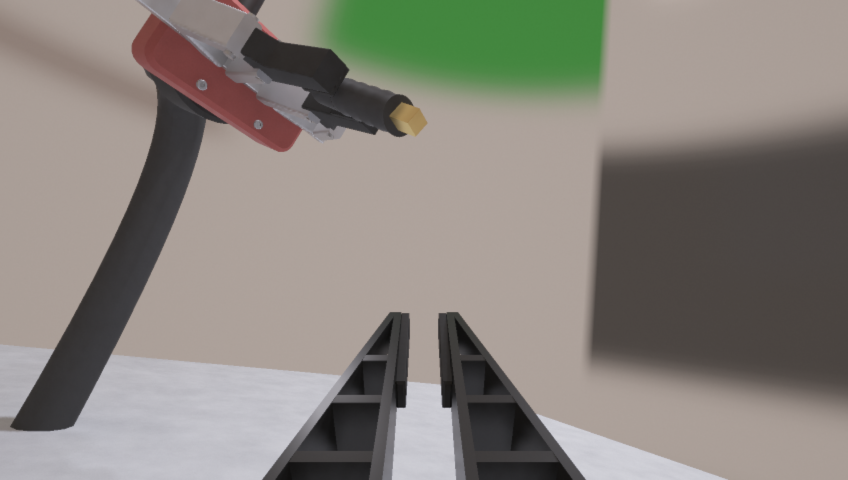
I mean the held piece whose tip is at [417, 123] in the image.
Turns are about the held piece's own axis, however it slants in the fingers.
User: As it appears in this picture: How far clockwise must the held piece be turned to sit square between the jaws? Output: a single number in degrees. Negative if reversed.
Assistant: -10

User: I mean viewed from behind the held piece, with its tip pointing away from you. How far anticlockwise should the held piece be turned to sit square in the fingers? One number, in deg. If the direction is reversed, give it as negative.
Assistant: -10

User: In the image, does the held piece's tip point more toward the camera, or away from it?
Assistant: toward

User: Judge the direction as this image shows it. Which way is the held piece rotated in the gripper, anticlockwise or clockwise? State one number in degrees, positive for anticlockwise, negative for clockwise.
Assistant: -10
